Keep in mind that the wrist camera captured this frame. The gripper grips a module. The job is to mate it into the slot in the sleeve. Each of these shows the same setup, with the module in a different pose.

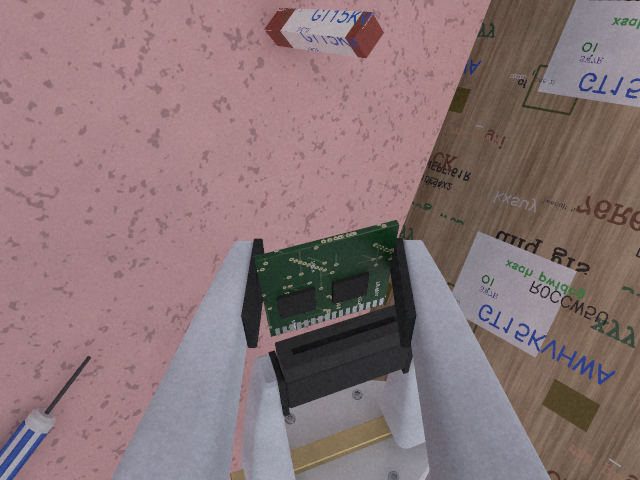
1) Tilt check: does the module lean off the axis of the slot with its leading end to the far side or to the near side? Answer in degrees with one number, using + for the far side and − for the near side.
6

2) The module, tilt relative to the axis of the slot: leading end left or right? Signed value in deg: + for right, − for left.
0

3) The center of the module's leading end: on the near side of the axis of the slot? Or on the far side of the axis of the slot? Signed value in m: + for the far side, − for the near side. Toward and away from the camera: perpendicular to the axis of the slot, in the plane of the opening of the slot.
-0.003
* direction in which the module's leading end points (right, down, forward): [0.01, 0.61, 0.79]

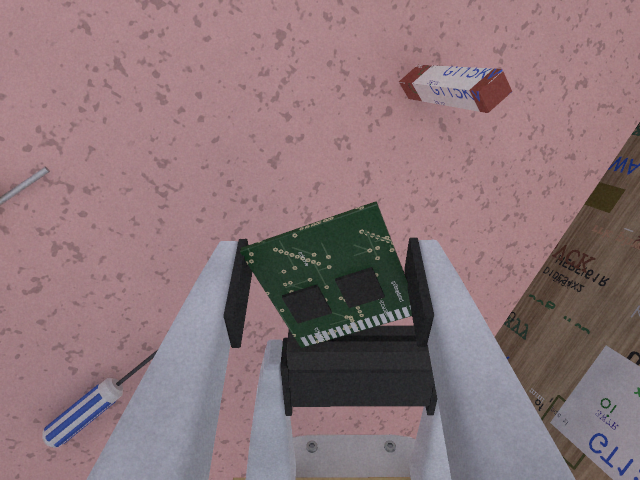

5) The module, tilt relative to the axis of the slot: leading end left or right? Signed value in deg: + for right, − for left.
21

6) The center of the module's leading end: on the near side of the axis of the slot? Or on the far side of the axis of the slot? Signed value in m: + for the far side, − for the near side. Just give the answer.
-0.003
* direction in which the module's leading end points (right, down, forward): [0.37, 0.75, 0.55]

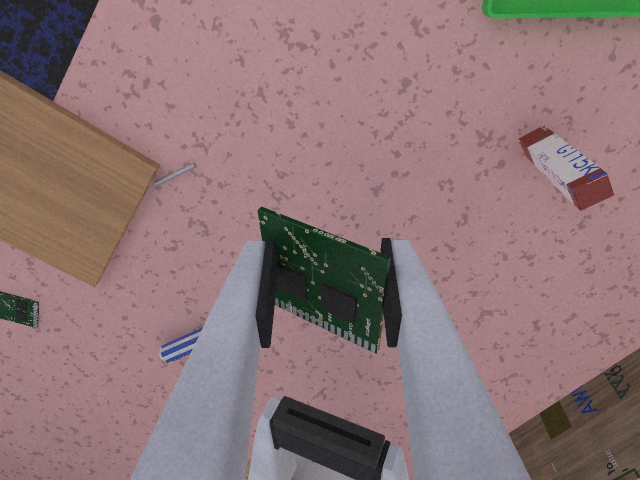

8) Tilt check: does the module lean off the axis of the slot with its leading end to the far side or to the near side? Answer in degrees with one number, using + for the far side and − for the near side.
1

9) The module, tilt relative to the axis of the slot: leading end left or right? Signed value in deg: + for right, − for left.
0

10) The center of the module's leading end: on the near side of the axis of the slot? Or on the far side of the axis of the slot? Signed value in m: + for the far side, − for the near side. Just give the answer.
-0.002
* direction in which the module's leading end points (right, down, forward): [0.01, 0.71, 0.70]

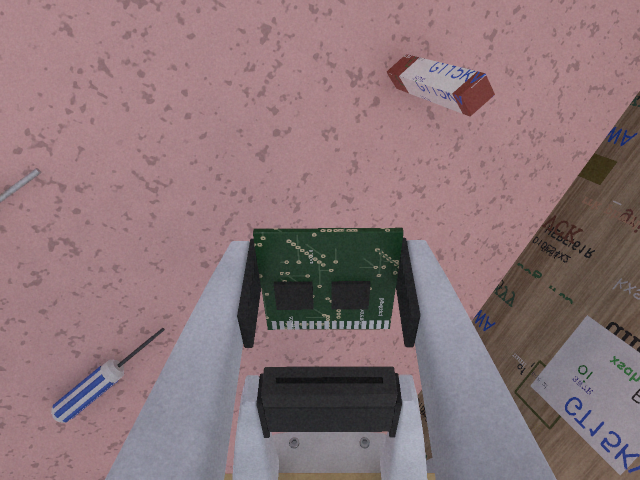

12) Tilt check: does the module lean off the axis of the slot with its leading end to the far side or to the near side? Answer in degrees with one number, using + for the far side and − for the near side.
0

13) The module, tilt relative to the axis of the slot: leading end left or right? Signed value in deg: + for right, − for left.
0

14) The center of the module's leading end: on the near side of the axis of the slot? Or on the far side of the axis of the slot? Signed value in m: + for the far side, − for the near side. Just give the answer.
0.000
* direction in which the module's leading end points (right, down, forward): [0.01, 0.73, 0.68]

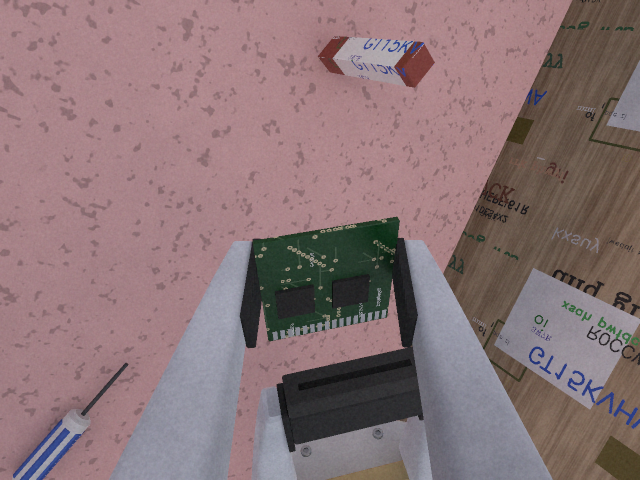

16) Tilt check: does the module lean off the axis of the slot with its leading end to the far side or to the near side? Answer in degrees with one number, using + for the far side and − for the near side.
0

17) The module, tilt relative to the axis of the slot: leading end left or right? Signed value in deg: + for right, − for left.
-2

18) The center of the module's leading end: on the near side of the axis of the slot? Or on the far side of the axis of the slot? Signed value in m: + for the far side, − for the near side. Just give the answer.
0.005
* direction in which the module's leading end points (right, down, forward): [0.01, 0.73, 0.68]

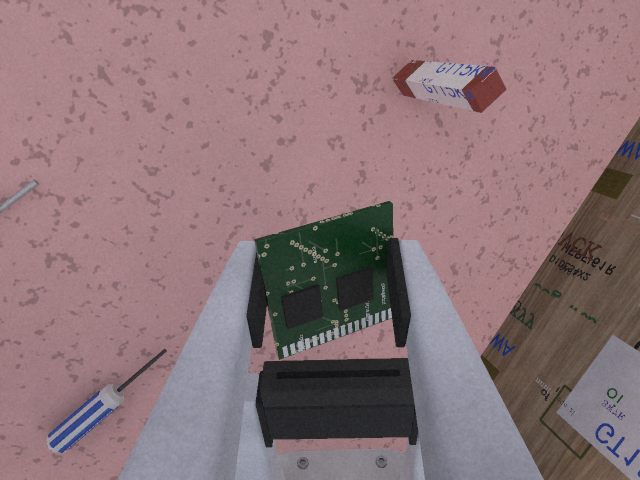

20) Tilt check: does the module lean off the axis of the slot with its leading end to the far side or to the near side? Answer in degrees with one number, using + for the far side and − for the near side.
-6

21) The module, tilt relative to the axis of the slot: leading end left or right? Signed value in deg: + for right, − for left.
2

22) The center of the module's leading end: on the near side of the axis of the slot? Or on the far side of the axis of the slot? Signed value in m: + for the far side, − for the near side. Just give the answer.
0.004
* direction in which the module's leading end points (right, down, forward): [0.08, 0.84, 0.54]
